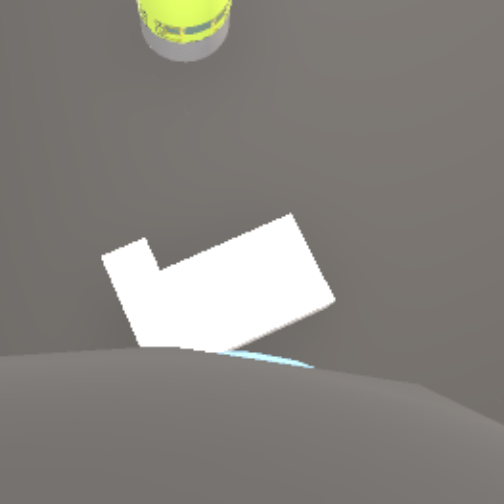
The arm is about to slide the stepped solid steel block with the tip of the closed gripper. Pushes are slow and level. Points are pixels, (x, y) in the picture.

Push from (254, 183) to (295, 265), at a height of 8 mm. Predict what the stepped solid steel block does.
It slides, and turns clockwise by about 30° (seen from above).
